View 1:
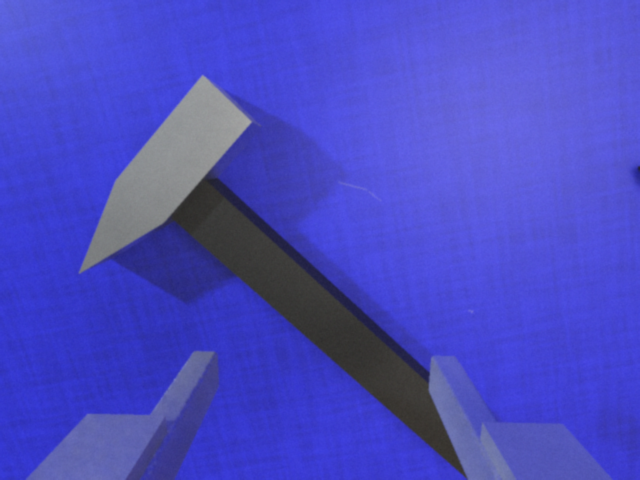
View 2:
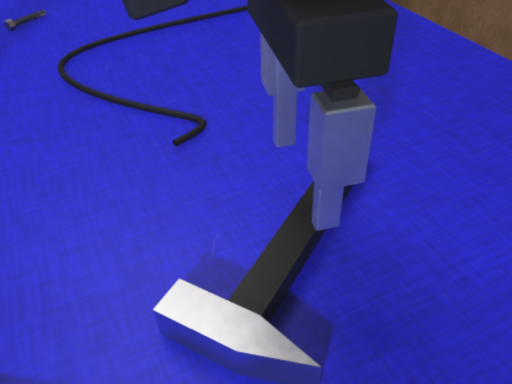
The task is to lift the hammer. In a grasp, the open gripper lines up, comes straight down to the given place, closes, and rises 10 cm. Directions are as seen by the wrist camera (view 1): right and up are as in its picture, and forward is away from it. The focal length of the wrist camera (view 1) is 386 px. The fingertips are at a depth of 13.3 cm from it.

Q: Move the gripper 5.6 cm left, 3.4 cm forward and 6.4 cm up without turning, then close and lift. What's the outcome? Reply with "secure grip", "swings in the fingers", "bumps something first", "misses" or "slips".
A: secure grip

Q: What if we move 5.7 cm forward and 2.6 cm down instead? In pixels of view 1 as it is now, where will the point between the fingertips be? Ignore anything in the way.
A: [322, 383]

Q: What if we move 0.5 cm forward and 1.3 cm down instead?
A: [323, 400]
